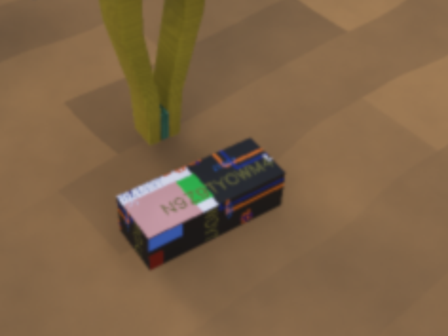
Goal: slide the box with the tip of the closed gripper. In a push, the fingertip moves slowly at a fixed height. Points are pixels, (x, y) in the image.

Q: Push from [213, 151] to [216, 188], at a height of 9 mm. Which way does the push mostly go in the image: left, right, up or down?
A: down

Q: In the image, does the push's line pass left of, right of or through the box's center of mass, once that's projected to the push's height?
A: Right of it

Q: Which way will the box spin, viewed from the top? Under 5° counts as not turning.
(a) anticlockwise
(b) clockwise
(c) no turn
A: b
